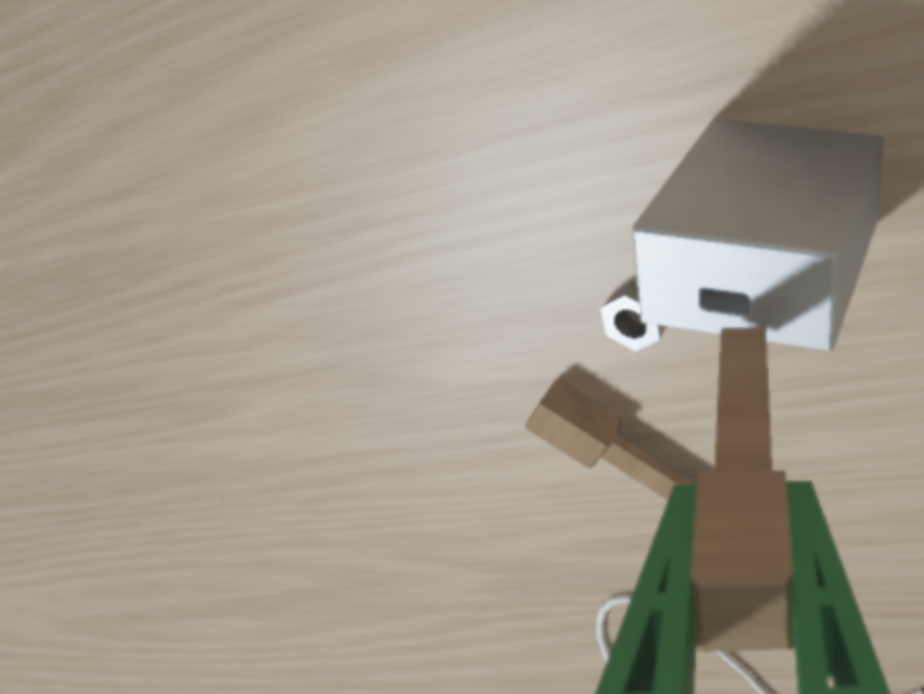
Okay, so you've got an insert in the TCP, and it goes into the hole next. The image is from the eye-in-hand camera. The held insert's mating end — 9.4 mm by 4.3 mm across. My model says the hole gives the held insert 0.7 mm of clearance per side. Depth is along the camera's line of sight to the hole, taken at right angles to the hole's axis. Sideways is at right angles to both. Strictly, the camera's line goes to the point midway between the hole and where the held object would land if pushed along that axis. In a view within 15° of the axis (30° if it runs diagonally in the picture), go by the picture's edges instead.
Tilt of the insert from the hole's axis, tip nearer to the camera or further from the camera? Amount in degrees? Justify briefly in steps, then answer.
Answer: Tip at (743, 336)
50 mm back along its center line: (743, 478)
If it were straight, that would be at (662, 507)
The difference has a component of 50.7 px nearer to the camera
At about 4.15 px/mm, that's 50.7 / 4.15 = 12.2 mm
Its tail end leans asin(12.2 / 50) = 14° that way, so its tip points further from the camera
Answer: 14° further
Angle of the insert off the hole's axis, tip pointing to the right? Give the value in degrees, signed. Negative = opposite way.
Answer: -11
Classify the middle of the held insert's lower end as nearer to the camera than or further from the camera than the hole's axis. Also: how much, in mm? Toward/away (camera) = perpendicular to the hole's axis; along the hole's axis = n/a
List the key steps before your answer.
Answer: Tip at (743, 336), hole at (724, 302)
Gap along the axis ≈ 3.7 mm
Pushed straight in, it lands at (748, 326)
Its miss has a component of 10.3 px further from the camera
Scale that way ≈ 3.78 px/mm
Offset = 10.3 / 3.78 = 2.7 mm
Answer: 2.7 mm further
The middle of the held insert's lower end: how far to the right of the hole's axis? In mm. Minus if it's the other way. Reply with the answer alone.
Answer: 6.7
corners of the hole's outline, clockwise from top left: (699, 287), (749, 294), (749, 317), (700, 310)
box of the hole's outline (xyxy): [699, 287, 749, 317]
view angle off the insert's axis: 27°
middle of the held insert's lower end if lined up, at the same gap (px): (719, 312)
